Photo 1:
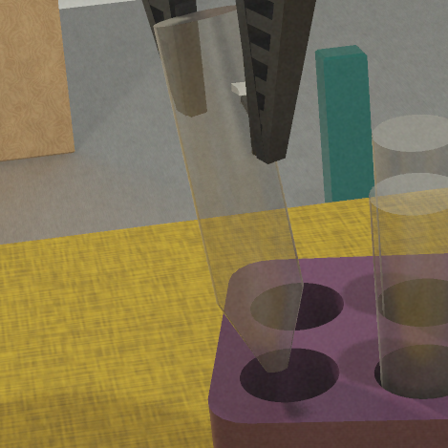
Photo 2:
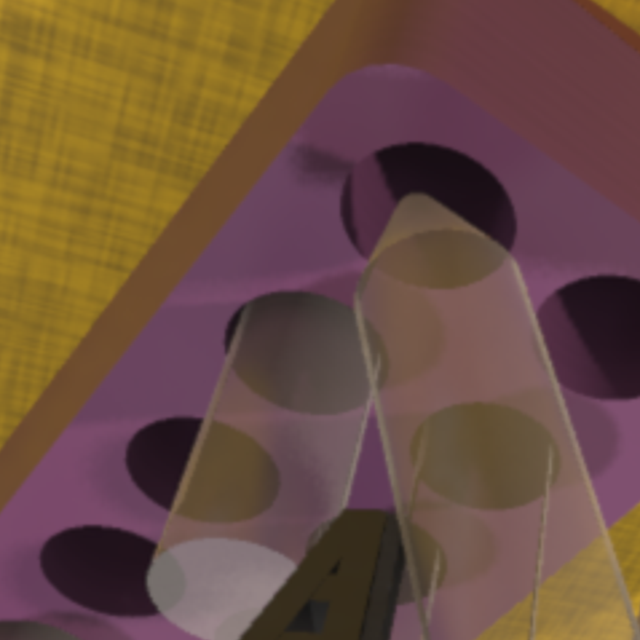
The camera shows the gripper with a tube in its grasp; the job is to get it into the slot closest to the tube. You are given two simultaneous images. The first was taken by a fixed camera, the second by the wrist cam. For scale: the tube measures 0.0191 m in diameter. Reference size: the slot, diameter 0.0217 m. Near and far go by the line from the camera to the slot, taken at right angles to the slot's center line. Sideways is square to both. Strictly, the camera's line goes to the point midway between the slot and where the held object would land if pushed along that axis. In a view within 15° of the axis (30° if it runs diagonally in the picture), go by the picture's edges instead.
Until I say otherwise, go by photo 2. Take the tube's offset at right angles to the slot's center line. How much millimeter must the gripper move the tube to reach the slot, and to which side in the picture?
2 mm to the right

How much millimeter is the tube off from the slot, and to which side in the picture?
2 mm to the left

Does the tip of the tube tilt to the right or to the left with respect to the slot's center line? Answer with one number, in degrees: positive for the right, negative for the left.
-16

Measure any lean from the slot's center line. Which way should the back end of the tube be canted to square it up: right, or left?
It should be canted left.

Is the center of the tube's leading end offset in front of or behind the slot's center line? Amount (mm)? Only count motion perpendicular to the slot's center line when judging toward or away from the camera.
in front, 3 mm

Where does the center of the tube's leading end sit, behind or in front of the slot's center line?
in front

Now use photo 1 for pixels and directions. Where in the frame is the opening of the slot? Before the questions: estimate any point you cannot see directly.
(289, 374)

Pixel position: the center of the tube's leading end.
(276, 368)

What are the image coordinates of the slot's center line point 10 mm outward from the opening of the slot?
(285, 335)

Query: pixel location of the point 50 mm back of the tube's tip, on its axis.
(227, 145)

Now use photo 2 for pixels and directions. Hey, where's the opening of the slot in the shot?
(428, 218)

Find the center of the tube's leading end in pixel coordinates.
(416, 210)

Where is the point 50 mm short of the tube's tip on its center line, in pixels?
(496, 505)

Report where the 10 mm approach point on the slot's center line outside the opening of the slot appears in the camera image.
(417, 266)

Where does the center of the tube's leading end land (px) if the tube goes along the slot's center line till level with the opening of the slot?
(420, 194)

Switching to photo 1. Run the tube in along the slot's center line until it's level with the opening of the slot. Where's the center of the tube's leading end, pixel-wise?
(278, 381)

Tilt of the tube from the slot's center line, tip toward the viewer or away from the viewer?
toward

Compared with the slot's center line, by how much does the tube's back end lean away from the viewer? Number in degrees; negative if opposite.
15
